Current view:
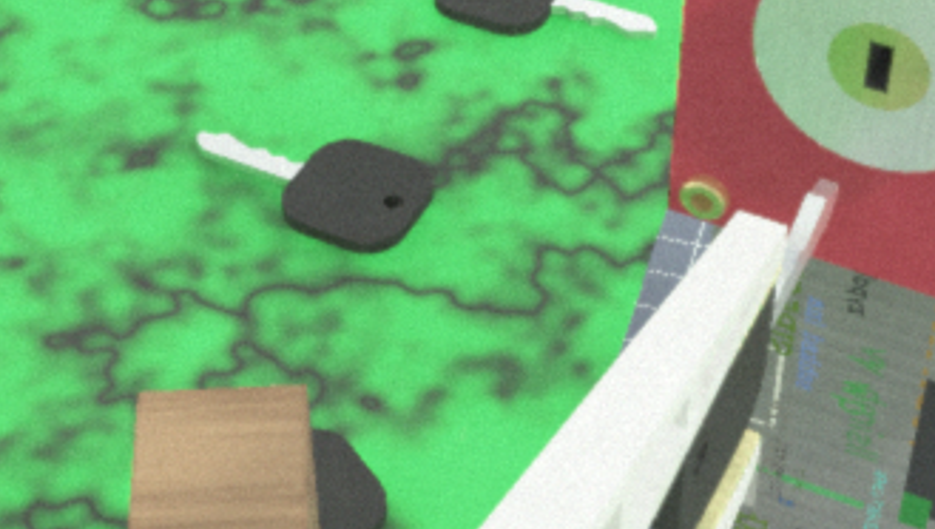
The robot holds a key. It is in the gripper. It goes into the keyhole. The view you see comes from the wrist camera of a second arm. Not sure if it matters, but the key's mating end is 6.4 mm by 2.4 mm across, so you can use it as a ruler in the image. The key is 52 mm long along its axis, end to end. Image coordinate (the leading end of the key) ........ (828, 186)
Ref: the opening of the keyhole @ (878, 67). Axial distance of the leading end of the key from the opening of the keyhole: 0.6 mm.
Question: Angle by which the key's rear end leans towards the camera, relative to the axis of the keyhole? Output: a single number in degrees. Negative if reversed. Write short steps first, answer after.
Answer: If it were straight, the key would be seen about 45° from end-on
It's seen about 45° from end-on
Its rear end leans 45 - 45 = 0°
Answer: 0
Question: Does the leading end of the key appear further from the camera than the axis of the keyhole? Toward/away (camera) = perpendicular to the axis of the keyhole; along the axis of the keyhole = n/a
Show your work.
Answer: Tip at (828, 186), keyhole at (878, 67)
Gap along the axis ≈ 0.6 mm
Pushed straight in, it lands at (830, 183)
Its miss has a component of 125.4 px further from the camera
Scale that way ≈ 6.2 px/mm
Offset = 125.4 / 6.2 = 20.2 mm
Answer: Yes
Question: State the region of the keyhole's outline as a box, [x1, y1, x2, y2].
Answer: [863, 40, 894, 93]
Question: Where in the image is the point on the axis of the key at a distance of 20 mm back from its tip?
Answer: (771, 294)
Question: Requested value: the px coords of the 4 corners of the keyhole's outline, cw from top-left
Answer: (870, 40), (894, 47), (887, 93), (863, 86)
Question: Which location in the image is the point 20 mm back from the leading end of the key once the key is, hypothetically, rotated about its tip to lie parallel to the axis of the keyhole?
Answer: (771, 294)
